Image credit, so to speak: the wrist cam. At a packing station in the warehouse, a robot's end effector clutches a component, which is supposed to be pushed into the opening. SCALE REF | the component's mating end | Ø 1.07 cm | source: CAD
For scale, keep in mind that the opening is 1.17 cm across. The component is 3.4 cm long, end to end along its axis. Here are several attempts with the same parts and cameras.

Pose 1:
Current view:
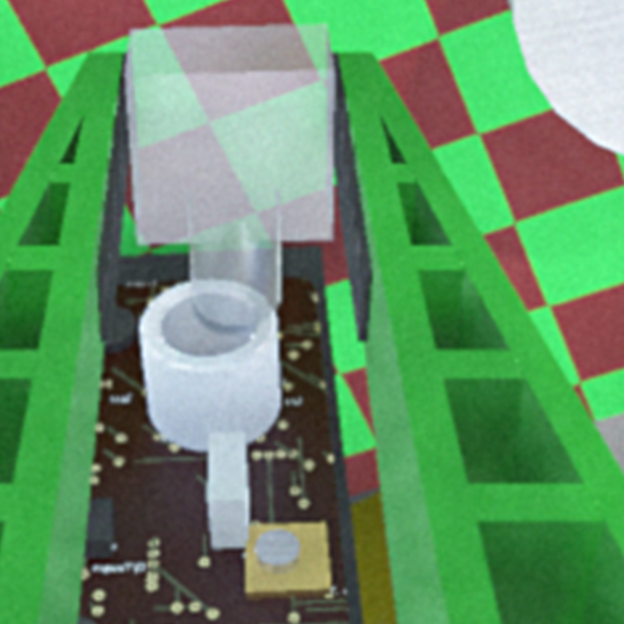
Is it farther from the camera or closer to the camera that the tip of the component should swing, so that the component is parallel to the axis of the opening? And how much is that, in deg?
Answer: farther, 0.3 degrees
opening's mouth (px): (208, 321)

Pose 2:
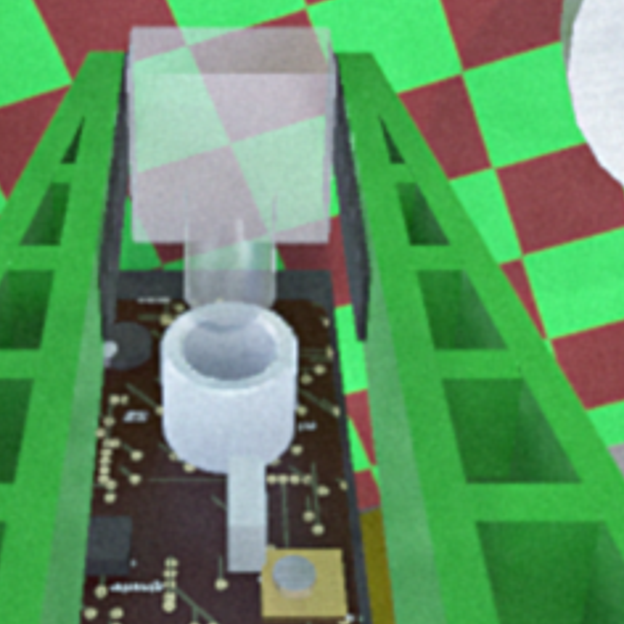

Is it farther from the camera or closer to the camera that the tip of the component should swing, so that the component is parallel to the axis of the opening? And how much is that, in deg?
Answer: 0.0 degrees
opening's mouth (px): (229, 344)

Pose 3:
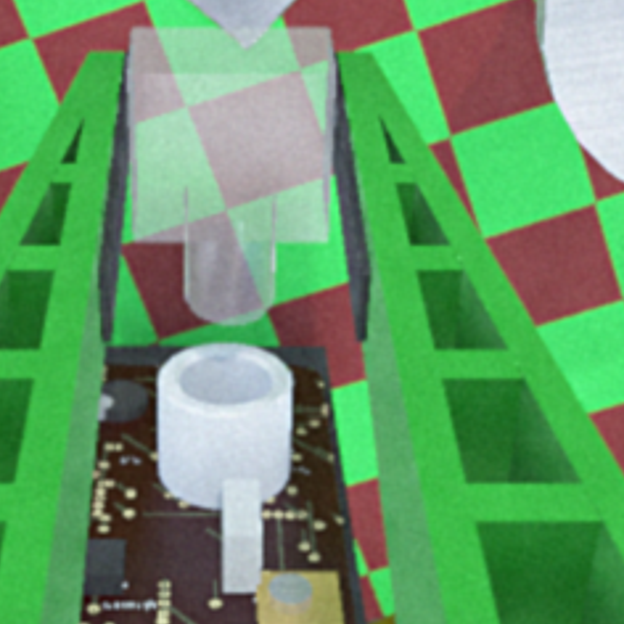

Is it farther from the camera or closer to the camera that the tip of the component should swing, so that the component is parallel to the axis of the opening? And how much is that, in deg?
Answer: closer, 11.2 degrees
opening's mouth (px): (225, 376)

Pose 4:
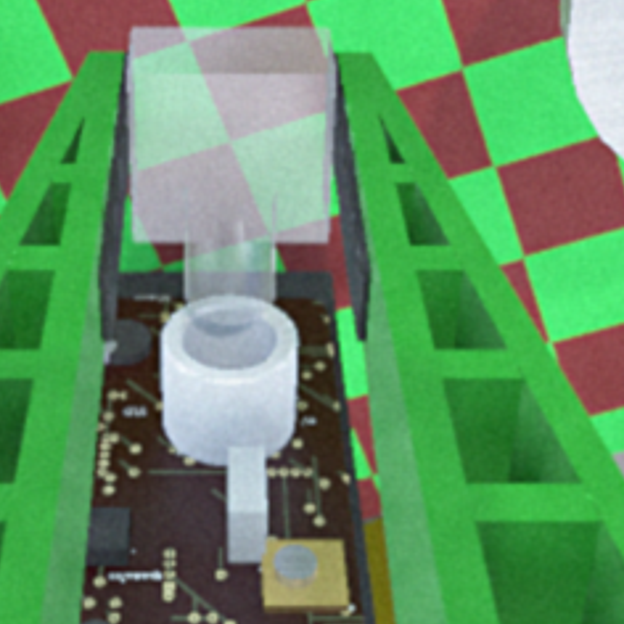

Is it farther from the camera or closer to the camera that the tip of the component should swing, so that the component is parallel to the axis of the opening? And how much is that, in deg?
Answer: closer, 2.0 degrees
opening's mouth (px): (229, 335)

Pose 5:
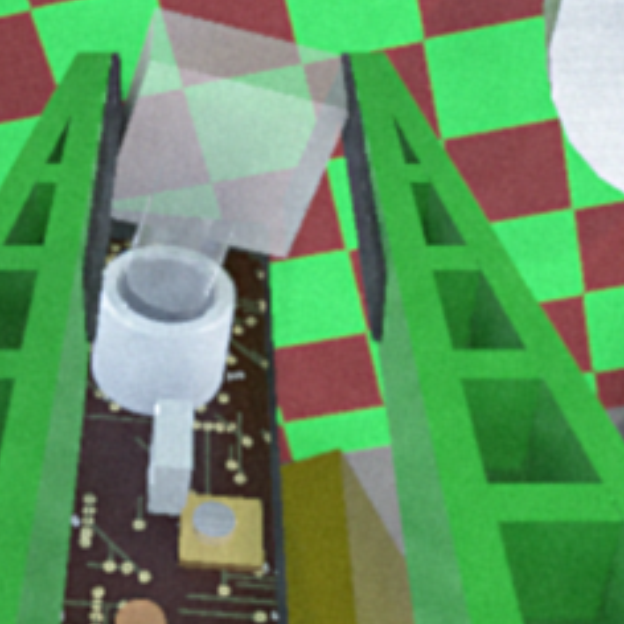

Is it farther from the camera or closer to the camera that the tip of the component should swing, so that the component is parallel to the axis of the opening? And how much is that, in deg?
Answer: closer, 2.1 degrees
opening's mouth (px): (167, 287)
